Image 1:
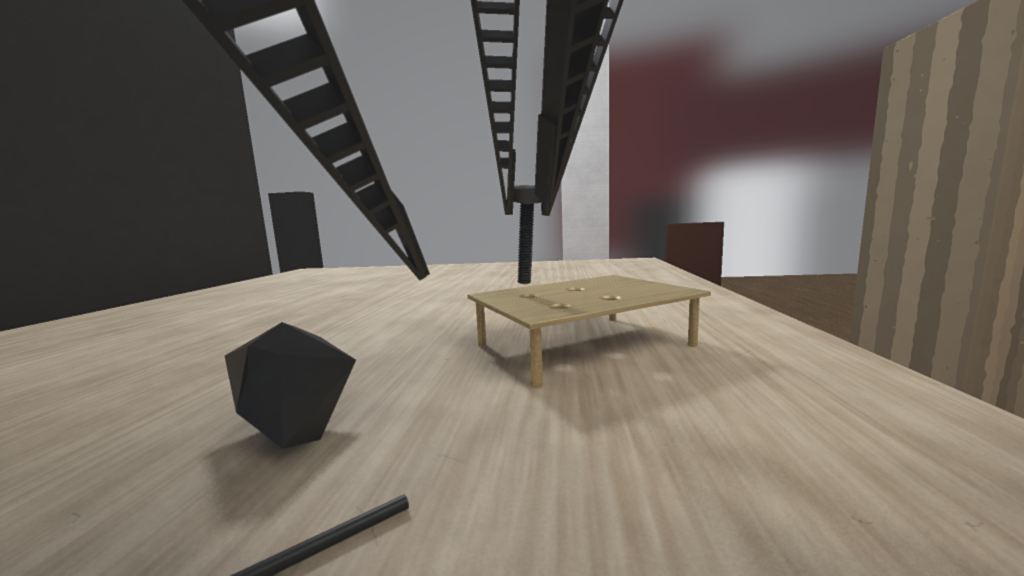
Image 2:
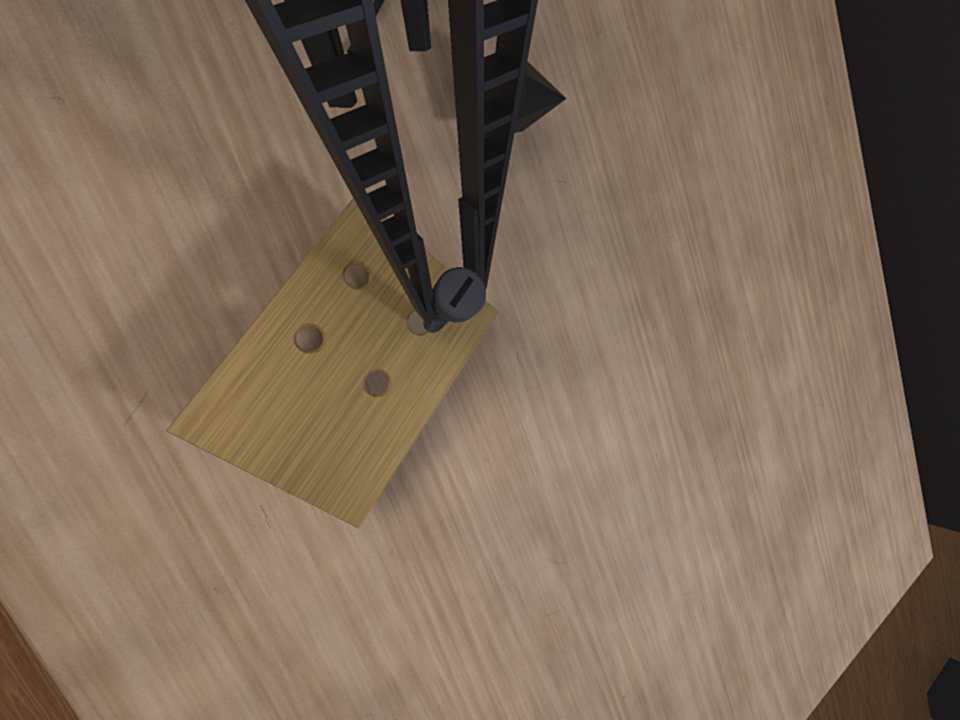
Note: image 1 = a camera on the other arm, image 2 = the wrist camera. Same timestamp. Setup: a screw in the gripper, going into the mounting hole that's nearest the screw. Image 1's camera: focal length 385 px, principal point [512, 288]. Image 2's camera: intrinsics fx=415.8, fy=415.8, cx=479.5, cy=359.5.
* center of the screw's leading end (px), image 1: [524, 282]
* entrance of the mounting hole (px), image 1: [529, 295]
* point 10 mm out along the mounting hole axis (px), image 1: [528, 278]
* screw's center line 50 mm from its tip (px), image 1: [527, 189]
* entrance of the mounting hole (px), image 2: [419, 322]
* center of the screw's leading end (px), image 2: [432, 323]
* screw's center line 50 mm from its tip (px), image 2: [460, 293]
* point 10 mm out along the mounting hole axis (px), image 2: [426, 320]
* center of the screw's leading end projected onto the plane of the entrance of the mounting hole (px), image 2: [427, 324]
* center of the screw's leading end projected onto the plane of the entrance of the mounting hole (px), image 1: [524, 295]
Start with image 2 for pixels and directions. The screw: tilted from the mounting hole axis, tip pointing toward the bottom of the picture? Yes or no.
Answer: yes
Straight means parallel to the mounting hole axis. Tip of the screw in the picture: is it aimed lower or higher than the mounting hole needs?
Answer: lower
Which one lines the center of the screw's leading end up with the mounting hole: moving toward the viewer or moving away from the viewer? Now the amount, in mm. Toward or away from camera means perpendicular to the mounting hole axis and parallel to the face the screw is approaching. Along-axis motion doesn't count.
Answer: toward, 2.9 mm
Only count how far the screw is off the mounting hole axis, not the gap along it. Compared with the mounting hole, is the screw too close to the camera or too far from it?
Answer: Too far
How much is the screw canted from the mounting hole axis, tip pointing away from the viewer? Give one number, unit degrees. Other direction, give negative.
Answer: 7
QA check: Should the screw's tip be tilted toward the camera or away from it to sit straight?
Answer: The tip should be tilted 7° toward the camera.
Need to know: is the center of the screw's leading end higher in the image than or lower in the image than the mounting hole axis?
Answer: lower
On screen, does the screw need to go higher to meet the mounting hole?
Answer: Yes
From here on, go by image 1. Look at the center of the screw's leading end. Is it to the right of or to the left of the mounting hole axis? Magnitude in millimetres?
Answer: left, 2.4 mm
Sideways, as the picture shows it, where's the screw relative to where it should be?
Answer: Too far left
